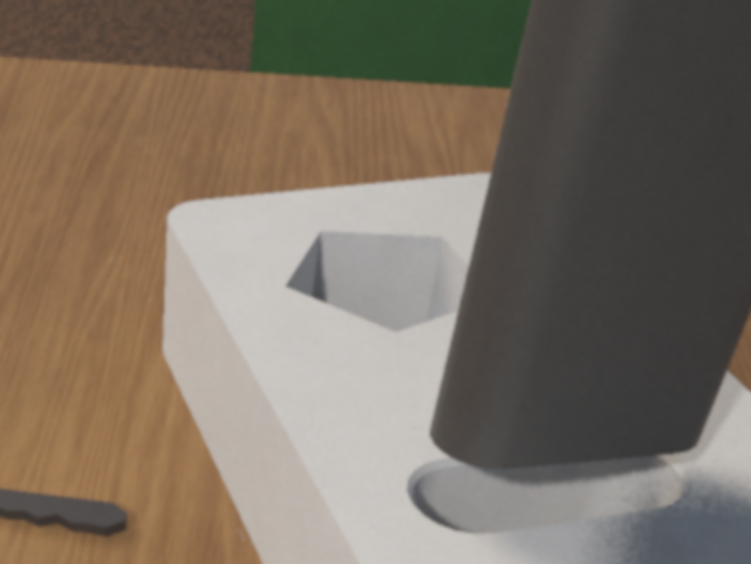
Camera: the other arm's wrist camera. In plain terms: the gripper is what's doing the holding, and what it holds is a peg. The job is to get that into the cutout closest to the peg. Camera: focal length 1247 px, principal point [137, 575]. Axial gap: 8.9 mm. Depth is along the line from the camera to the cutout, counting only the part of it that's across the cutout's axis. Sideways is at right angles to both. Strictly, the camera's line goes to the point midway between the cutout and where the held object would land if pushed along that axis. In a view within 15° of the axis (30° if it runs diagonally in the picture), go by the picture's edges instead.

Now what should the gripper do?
Swing the peg's top 5° nearer to the camera, pivoting on its leading end. Then guide it straight in.
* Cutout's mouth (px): [550, 482]
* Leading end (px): [565, 433]
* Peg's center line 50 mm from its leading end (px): [681, 68]
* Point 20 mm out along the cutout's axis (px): [585, 366]
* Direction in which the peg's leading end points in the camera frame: [-0.06, 0.79, 0.62]
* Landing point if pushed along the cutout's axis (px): [550, 482]
